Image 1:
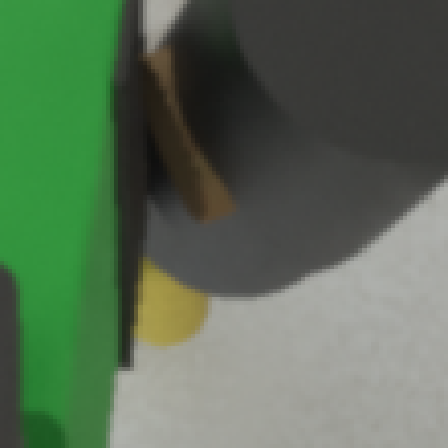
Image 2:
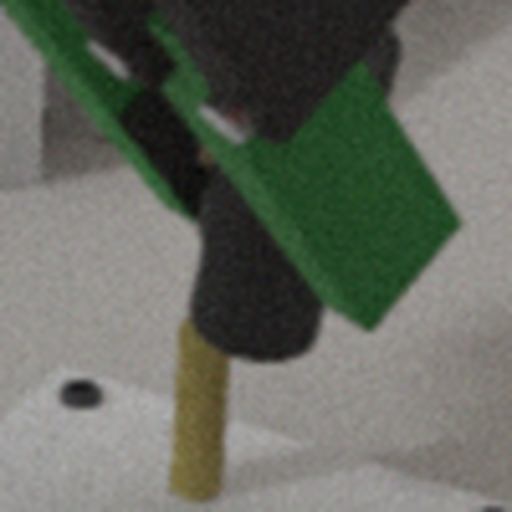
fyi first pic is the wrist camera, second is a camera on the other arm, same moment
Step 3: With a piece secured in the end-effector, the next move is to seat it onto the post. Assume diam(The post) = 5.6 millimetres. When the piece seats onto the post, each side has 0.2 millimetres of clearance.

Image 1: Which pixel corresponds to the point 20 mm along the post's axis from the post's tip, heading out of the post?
[134, 133]
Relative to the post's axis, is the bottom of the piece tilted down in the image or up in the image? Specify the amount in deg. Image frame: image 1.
Up, 1 degree
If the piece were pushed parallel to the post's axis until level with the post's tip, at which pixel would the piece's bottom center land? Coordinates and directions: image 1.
[233, 187]
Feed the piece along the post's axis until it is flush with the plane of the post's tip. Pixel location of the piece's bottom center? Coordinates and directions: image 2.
[252, 337]
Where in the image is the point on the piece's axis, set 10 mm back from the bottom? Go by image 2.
[272, 243]
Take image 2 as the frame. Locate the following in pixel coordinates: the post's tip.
[205, 324]
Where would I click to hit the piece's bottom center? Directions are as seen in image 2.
[253, 321]
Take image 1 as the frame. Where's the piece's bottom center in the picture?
[233, 179]
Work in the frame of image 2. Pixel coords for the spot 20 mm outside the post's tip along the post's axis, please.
[216, 146]
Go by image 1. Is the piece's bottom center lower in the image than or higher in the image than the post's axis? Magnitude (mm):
Higher, 2 mm
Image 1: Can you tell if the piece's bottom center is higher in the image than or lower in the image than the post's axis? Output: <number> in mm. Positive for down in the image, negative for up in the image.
-2
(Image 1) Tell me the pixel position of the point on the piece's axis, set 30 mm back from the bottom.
[367, 27]
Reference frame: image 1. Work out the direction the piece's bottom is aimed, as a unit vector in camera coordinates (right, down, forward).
[-0.21, 0.37, 0.90]
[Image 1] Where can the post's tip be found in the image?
[151, 229]
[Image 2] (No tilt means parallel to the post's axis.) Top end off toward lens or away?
toward
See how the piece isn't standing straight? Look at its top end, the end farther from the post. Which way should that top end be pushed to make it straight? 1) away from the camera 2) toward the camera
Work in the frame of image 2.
1
